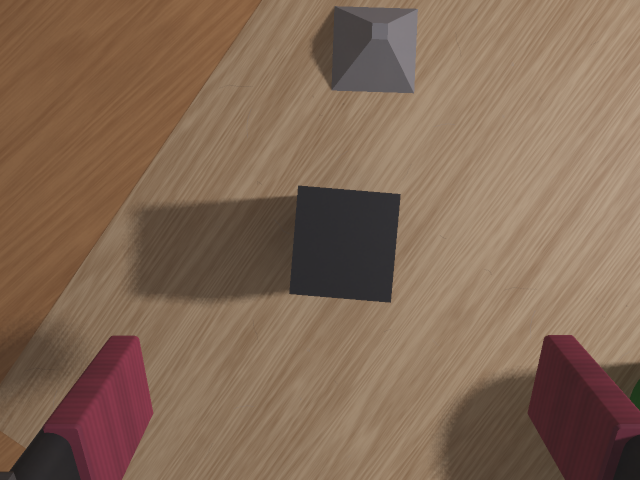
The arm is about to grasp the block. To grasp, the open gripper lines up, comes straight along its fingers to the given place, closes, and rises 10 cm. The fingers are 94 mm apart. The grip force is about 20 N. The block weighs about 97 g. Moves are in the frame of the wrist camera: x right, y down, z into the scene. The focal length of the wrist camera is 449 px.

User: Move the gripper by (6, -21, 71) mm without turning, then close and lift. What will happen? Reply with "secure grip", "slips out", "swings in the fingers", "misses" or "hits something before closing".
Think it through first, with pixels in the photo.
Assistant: Open fingertips: (230, 269) and (465, 269)
Their height above the table: 59 mm
Way in: clear.
The fingers overlap it by 9 mm from their tips.
Width at the pads: 40 mm
Once gripped, the pads press on it head-on.
Weight: about 97 g
Center of mass: (341, 240)
The pads can hold that.
Answer: secure grip

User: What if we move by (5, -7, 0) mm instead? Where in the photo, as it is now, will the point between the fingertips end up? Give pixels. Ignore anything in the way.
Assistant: (360, 346)

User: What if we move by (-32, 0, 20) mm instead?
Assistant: (226, 355)

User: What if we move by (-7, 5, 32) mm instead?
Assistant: (313, 361)
